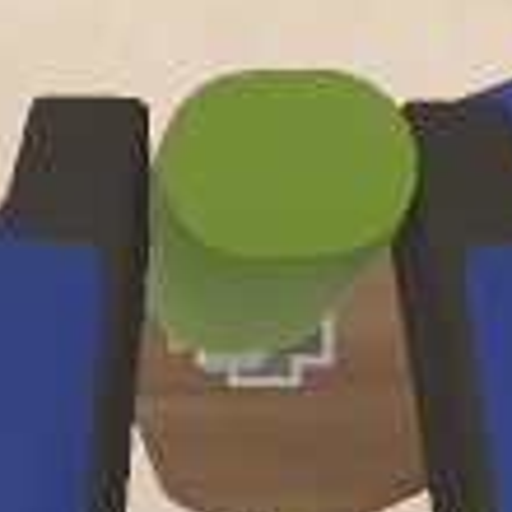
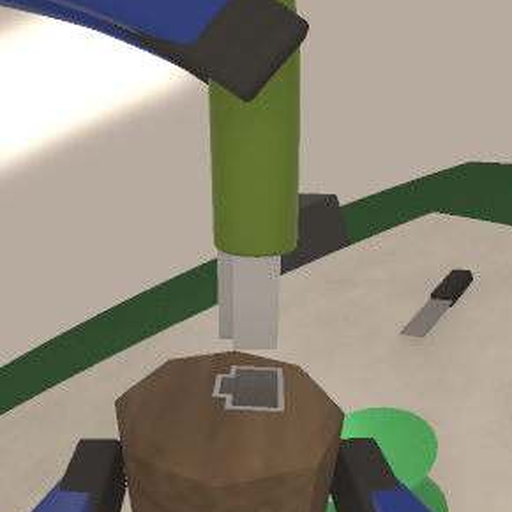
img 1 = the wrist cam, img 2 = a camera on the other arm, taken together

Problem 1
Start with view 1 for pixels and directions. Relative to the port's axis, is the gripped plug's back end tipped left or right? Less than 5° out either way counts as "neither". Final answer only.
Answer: neither
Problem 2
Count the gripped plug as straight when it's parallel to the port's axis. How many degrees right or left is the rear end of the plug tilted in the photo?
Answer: 4° right.
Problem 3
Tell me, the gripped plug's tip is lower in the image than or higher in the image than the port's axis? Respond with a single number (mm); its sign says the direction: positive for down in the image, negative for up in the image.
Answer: 0.7
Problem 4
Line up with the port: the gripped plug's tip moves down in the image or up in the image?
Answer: up
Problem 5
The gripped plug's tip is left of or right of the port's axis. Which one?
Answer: left
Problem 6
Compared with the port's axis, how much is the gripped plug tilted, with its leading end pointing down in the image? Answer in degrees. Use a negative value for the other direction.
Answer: -1
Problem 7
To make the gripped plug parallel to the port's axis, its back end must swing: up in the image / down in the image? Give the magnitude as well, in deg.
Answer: up, 1°
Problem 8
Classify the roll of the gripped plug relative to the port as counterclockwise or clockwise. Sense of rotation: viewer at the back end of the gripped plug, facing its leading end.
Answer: counterclockwise
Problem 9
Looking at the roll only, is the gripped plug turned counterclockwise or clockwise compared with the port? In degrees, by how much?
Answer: counterclockwise, 4°
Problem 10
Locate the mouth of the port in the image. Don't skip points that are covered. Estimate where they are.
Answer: [263, 322]
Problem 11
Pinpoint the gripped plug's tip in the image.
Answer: [229, 314]
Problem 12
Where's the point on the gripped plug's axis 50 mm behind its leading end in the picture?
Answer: [289, 162]
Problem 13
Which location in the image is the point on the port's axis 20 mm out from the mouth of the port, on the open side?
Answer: [271, 281]
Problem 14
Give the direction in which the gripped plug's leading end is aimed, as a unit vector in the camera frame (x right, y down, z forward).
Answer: [-0.08, 0.43, 0.90]
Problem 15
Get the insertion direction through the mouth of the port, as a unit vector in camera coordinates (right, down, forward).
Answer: [-0.01, 0.44, 0.90]
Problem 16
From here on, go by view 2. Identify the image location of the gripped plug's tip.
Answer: [253, 332]
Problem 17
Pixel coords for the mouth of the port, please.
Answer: [255, 386]
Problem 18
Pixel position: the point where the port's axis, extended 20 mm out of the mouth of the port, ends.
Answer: [260, 267]
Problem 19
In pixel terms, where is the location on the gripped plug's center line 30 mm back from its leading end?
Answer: [254, 142]
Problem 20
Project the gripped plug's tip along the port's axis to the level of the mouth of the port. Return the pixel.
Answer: [252, 376]
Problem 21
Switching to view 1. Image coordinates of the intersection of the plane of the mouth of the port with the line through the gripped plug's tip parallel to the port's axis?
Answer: [228, 329]
